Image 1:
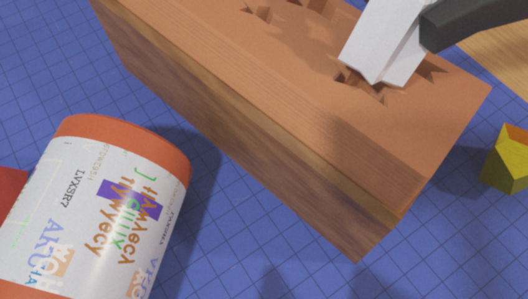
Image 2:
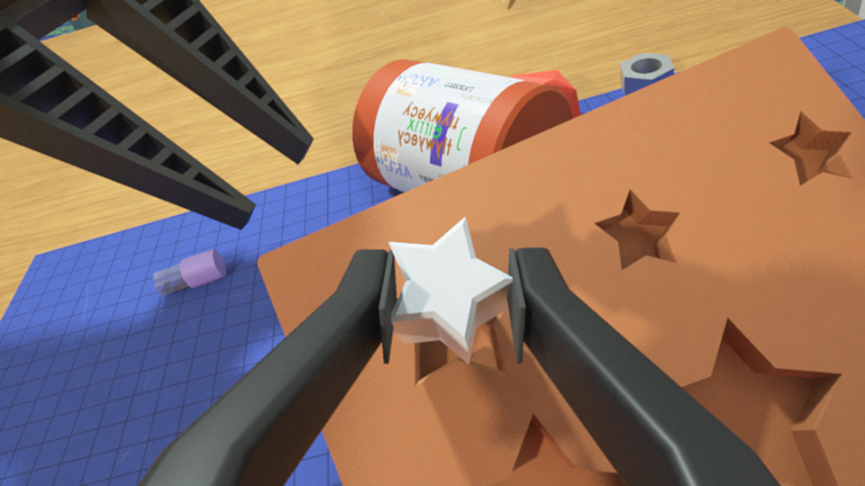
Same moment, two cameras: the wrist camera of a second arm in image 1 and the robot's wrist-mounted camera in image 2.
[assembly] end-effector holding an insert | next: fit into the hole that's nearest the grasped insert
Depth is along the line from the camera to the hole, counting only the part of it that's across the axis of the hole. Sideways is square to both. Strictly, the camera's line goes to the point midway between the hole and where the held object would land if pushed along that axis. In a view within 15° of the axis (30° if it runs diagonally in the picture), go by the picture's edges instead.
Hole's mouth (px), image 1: (364, 78)
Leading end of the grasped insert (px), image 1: (368, 70)
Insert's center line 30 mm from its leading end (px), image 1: (410, 2)
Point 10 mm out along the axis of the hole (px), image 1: (376, 58)
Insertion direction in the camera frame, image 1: [-0.32, 0.73, 0.60]
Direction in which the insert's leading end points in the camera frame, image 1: [-0.35, 0.71, 0.61]
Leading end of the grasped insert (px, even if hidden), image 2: (450, 310)
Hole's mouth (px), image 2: (452, 318)
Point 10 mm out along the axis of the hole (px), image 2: (452, 311)
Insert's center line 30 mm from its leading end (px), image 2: (445, 284)
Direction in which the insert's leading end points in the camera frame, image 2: [0.06, 0.30, 0.95]
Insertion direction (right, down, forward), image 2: [0.03, 0.32, 0.95]
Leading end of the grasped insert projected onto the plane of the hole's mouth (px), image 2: (450, 314)
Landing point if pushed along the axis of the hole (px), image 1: (363, 79)
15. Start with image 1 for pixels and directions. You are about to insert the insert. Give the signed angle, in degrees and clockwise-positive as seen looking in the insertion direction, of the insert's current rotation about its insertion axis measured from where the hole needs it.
+25°
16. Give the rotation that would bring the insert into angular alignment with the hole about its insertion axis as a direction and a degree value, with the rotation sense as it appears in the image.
anticlockwise 25 deg
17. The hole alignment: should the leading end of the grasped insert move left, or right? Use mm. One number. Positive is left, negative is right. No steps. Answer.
-0.3
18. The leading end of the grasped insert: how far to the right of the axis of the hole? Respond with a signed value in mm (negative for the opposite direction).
-0.3
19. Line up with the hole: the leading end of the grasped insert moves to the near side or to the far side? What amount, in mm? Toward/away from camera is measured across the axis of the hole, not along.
Far side, 1.4 mm
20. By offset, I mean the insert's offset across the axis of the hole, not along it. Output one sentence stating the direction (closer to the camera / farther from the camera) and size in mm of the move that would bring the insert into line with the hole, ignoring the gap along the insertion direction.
Move it 1.4 mm farther from the camera.
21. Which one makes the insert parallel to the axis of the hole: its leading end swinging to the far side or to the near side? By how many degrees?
0°
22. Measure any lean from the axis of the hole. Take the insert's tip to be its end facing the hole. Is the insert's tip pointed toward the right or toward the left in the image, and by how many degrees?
Toward the left, 2°
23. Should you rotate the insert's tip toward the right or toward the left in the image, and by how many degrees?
Toward the right, 2°
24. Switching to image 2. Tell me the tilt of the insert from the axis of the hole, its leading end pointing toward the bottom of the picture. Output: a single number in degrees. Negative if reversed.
-1
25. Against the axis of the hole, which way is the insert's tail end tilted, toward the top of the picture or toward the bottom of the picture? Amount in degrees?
Down, 1°
